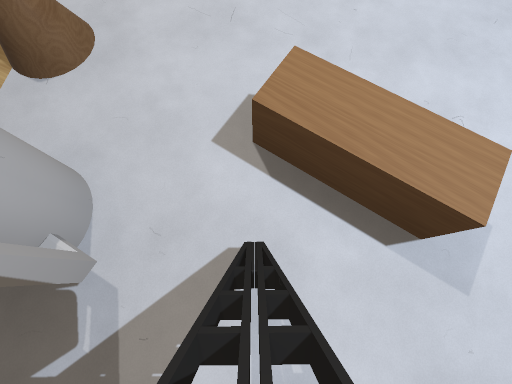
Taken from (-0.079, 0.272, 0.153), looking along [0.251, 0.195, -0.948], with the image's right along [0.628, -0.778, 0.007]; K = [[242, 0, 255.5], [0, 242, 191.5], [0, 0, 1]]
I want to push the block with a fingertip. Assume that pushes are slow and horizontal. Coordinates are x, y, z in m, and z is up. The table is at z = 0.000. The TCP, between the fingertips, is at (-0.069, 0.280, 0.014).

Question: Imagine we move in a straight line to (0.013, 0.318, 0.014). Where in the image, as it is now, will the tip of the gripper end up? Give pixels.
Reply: (288, 116)

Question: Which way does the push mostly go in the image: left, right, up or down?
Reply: up

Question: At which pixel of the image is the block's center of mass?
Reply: (359, 145)

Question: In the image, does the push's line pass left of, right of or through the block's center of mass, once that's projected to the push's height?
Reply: Left of it

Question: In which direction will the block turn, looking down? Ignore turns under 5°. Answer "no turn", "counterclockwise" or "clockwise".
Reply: clockwise
